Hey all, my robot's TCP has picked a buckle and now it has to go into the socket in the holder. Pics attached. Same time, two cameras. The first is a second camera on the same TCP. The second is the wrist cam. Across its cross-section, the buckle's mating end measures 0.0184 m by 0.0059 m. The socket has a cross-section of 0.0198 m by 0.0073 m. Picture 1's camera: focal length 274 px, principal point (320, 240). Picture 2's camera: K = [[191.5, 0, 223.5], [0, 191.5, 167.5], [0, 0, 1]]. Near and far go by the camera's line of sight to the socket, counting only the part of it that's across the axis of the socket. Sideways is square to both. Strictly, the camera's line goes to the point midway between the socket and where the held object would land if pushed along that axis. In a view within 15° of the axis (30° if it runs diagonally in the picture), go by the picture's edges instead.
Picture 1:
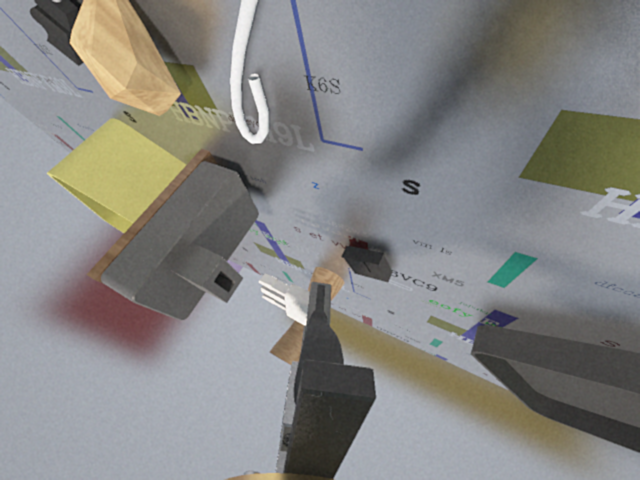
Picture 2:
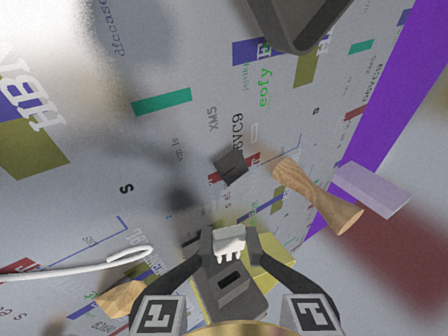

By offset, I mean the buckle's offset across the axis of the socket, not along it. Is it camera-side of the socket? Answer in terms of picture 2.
No.
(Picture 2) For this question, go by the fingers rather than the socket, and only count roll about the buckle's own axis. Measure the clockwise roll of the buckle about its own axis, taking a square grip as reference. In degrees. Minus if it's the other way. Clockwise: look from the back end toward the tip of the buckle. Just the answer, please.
-13
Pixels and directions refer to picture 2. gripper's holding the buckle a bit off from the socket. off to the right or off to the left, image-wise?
to the left
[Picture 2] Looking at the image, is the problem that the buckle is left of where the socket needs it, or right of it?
It's left of it.
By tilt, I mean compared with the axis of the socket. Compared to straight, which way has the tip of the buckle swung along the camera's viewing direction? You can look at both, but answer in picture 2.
Away from the camera
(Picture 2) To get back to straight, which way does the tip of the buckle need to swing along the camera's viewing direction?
Toward the camera
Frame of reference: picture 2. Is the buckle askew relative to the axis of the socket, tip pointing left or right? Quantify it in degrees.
1° left
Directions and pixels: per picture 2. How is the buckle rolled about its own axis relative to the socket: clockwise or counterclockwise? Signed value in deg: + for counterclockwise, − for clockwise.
-17
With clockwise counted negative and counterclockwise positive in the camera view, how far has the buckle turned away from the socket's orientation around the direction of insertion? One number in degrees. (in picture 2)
-17°
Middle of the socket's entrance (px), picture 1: (225, 282)
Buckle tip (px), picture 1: (264, 285)
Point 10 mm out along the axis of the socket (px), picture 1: (239, 289)
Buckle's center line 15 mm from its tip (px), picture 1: (286, 297)
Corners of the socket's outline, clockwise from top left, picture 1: (221, 269), (235, 282), (228, 293), (213, 281)
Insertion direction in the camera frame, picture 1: [-0.88, -0.35, 0.32]
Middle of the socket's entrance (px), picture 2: (229, 279)
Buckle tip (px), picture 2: (228, 257)
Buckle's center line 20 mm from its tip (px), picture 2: (228, 245)
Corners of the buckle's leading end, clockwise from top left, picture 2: (217, 256), (236, 251), (238, 258), (218, 263)
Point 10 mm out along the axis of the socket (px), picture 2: (229, 274)
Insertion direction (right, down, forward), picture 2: [0.01, 0.76, 0.65]
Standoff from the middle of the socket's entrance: 20 mm
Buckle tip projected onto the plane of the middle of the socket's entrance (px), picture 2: (227, 267)
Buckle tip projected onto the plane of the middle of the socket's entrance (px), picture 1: (236, 272)
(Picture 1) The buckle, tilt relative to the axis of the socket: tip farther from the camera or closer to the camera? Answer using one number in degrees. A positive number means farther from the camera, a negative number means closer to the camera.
0
